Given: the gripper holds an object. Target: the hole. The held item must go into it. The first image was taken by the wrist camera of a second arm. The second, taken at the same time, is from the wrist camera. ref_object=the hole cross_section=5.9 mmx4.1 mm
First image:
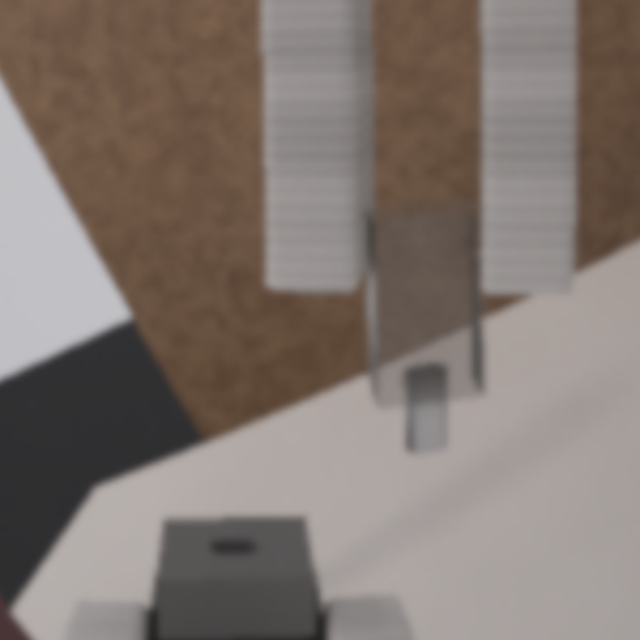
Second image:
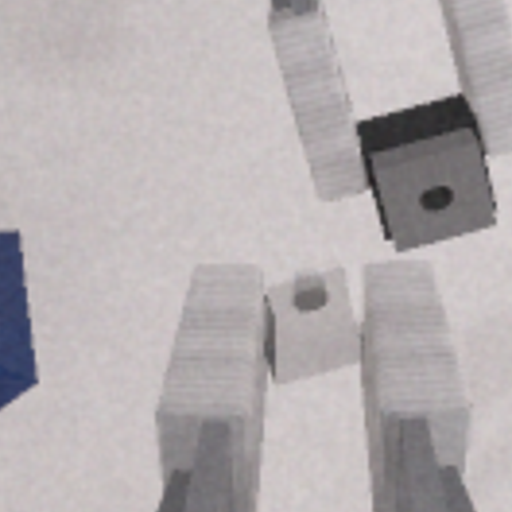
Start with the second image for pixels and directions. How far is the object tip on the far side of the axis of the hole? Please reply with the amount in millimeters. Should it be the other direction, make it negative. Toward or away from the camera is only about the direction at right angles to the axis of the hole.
5.0

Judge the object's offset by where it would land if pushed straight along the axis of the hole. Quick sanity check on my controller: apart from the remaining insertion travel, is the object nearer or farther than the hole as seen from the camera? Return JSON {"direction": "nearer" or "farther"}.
{"direction": "farther"}

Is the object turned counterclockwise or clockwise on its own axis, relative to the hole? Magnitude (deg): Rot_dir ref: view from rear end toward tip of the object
Hard to tell from this view: probably between 4 deg clockwise and 30 deg counterclockwise. A closer look or another angle would help.

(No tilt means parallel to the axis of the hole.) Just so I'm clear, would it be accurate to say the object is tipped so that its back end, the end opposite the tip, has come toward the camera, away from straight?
Yes

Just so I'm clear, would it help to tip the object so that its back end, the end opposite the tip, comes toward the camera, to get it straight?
No

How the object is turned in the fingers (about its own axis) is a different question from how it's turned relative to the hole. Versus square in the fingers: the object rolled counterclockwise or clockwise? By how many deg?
Can't tell exactly from this view: probably between 2 deg clockwise and 31 deg counterclockwise. I'd look again from closer, or from another side.

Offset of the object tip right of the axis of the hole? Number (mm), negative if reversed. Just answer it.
-22.6

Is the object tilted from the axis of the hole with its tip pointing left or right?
Left
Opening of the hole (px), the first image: [235, 546]
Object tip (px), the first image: [426, 446]
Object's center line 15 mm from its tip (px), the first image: [425, 331]
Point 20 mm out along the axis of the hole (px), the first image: [232, 389]
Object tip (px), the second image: [308, 276]
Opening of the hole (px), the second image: [436, 199]
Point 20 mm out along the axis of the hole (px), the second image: [454, 250]
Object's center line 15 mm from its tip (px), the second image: [311, 312]
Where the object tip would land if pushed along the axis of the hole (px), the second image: [308, 247]
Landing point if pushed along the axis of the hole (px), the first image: [422, 527]

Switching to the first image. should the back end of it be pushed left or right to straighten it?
right

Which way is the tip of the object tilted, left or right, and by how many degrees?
Right, 3 degrees
